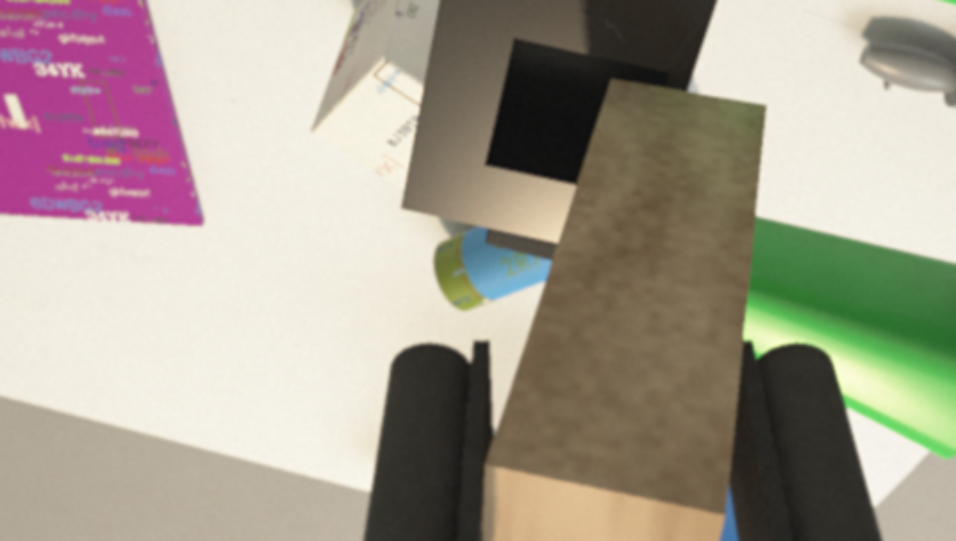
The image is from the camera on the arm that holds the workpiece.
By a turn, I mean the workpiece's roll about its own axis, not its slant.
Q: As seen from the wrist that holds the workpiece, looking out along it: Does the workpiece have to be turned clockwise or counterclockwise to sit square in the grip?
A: counterclockwise
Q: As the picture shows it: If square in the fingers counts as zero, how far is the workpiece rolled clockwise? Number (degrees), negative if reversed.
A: 4
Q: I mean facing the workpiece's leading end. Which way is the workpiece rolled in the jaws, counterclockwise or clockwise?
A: counterclockwise
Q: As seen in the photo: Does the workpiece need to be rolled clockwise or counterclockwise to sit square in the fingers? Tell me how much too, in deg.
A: counterclockwise, 4°
